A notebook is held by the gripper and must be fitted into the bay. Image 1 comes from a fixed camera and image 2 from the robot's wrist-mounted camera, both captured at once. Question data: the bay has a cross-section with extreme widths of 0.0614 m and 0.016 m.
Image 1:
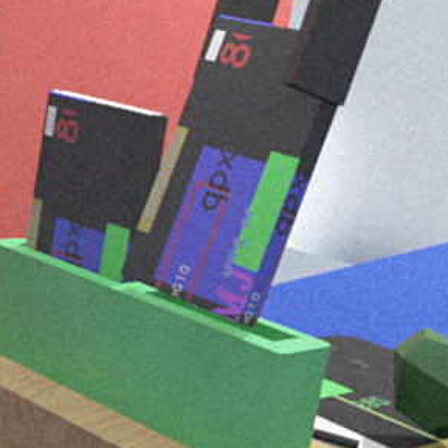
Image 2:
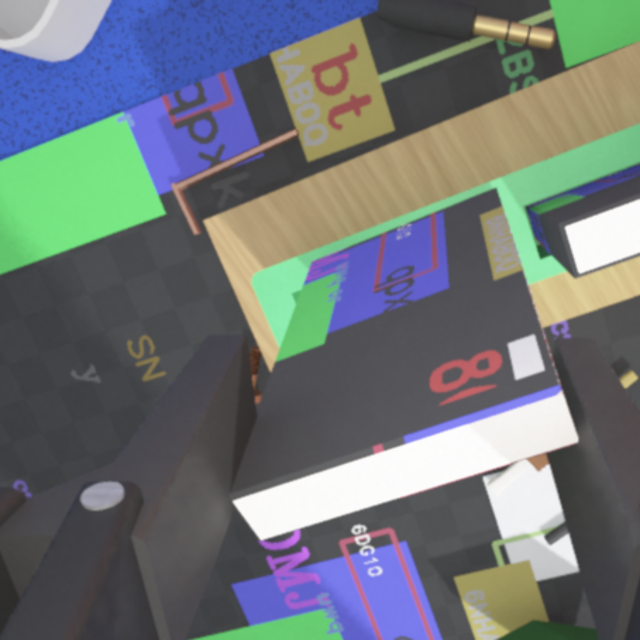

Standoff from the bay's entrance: 0.0032 m
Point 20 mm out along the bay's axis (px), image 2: (385, 294)
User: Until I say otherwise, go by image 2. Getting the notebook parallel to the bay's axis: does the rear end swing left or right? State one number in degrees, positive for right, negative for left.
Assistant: -4
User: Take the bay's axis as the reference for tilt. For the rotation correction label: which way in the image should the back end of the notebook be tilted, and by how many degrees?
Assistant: Left, 4°
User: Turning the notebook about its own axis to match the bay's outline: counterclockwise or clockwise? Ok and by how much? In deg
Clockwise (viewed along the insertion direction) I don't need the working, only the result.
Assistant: Clockwise, 1°
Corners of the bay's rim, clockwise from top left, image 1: (143, 292), (171, 289), (300, 337), (273, 341)
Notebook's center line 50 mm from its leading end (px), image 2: (404, 319)
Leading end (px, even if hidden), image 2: (408, 242)
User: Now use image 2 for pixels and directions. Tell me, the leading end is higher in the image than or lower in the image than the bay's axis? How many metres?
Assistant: Higher, 0.0124 m
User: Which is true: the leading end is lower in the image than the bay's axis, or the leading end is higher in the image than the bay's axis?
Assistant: Higher
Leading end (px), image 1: (184, 300)
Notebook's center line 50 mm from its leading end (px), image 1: (234, 171)
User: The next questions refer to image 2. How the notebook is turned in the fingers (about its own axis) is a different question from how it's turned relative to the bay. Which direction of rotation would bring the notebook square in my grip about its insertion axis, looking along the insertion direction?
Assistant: Clockwise
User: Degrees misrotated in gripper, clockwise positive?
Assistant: -23°
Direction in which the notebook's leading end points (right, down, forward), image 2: [0.01, -0.55, 0.83]
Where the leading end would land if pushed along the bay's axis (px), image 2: (410, 241)
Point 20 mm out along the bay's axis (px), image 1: (228, 260)
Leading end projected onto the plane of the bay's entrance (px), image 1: (183, 309)
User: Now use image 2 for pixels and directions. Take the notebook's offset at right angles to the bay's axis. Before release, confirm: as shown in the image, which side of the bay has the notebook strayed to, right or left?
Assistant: Right
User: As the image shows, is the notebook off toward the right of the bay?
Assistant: Yes
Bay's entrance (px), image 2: (394, 283)
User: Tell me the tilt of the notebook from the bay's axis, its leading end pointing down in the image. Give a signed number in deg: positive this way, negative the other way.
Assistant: -15
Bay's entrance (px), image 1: (219, 314)
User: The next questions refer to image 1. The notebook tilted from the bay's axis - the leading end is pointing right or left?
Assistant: Left
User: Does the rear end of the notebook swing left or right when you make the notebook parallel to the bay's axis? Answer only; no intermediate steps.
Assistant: Left
